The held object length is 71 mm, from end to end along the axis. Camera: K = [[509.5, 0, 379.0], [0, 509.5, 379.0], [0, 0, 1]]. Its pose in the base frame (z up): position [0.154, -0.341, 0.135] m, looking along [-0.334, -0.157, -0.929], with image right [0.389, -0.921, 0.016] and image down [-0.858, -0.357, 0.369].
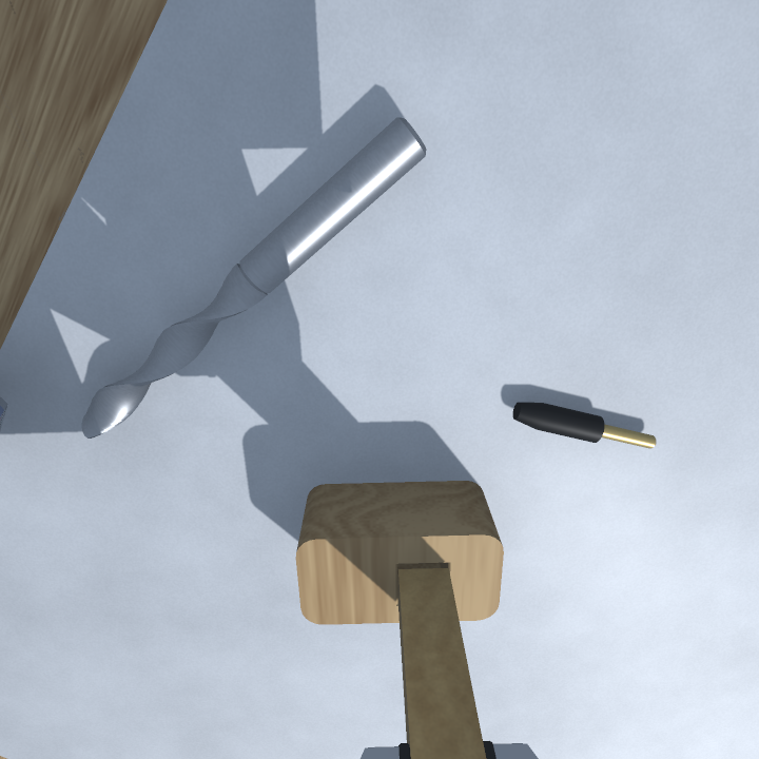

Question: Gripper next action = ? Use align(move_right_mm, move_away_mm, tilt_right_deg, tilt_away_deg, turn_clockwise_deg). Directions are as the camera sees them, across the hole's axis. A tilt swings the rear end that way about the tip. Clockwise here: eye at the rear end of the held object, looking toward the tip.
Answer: align(0.1, 0.0, 0, 0, 0)
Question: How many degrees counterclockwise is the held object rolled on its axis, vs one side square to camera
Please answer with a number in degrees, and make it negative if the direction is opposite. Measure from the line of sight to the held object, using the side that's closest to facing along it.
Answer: -6
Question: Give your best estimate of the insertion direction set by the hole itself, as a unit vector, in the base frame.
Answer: [0.00, 0.00, -1.00]
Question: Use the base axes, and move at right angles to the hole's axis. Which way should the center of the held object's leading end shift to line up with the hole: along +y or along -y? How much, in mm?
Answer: 0 mm
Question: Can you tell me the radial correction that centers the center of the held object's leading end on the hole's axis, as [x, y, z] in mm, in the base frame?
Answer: [0.0, 0.0, 0.0]
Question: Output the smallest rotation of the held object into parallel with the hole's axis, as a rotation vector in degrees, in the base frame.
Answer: [0, 0, 0]
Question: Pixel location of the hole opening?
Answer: (422, 584)
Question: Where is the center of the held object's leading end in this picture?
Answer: (423, 588)
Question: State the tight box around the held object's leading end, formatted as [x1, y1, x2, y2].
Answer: [398, 568, 448, 608]
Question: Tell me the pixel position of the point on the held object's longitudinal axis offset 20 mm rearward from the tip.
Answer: (431, 652)
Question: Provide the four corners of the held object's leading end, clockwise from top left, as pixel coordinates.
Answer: (398, 569), (448, 568), (447, 606), (398, 608)
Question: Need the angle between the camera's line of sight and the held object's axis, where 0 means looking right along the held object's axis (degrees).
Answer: 44
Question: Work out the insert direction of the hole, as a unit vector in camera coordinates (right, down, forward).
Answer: [-0.02, -0.37, 0.93]
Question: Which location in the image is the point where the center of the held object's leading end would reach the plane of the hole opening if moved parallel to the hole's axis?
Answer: (422, 584)
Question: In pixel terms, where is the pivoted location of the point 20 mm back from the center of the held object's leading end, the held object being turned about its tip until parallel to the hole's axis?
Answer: (431, 652)
